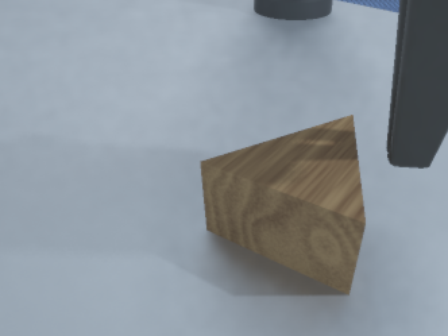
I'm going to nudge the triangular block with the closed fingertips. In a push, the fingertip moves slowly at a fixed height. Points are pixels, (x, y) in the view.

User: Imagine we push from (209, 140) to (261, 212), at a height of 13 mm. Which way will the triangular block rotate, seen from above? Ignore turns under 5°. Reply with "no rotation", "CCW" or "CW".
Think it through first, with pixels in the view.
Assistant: In the view, it goes mostly down.
The center of mass is at (302, 196). Projected to the push's height, it's at (301, 204).
The push's line passes left of the center of mass.
Pushing down, left of the center of mass, turns it counterclockwise.
Answer: CCW
